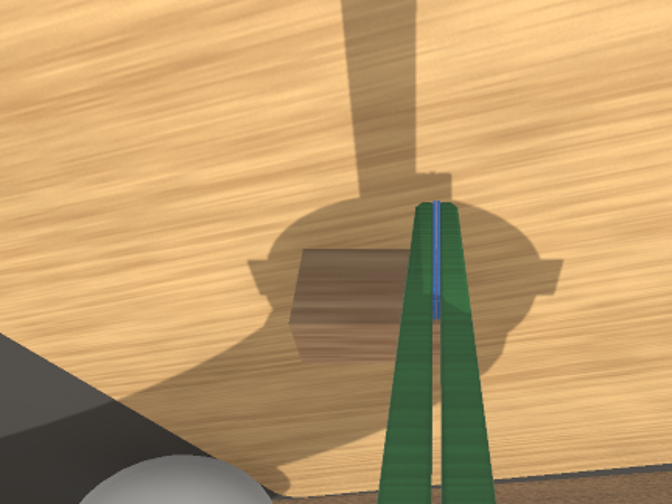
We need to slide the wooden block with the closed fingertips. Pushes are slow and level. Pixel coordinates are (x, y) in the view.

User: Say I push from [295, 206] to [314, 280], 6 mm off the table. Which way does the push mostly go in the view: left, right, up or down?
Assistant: down

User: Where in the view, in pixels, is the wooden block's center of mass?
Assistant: [376, 306]

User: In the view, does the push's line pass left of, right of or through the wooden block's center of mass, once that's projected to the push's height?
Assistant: Left of it

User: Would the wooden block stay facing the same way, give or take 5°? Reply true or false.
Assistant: false
